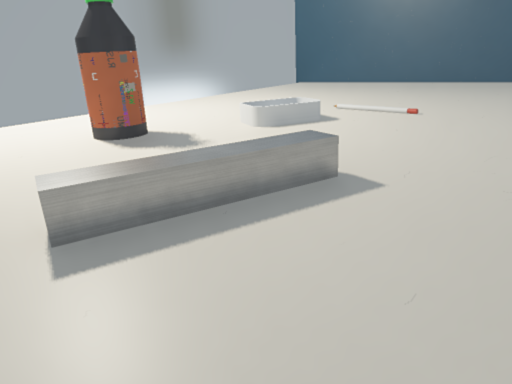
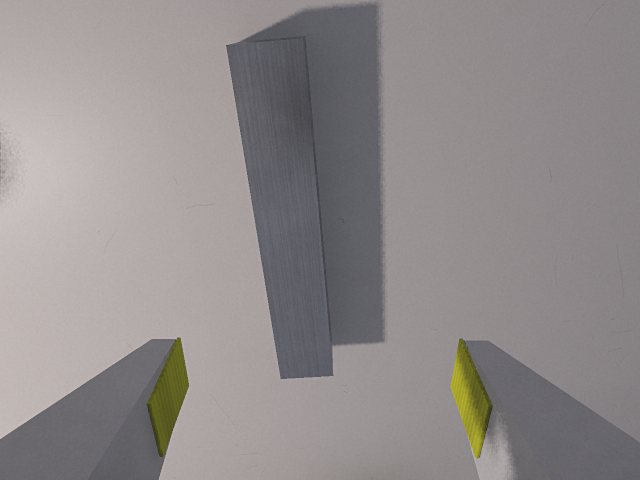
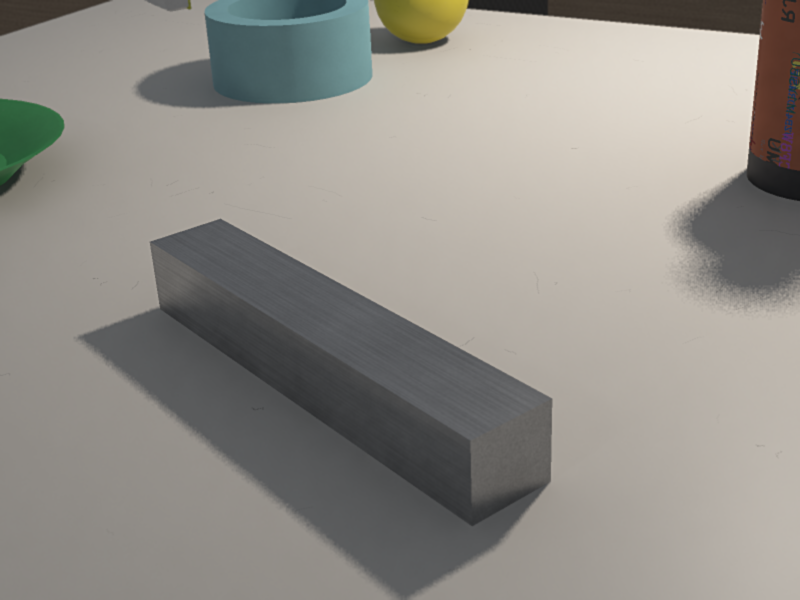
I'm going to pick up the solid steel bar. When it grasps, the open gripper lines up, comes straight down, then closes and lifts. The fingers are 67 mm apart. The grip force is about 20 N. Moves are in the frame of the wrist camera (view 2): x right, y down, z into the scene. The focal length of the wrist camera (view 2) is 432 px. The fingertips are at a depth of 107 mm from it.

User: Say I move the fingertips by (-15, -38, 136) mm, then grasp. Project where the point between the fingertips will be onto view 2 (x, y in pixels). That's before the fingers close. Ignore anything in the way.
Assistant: (292, 226)

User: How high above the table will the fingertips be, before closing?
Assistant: 10 mm

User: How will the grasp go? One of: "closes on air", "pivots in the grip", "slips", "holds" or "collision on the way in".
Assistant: holds

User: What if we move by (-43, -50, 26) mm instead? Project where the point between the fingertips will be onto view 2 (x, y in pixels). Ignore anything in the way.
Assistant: (180, 176)

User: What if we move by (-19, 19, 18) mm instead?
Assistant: (253, 409)
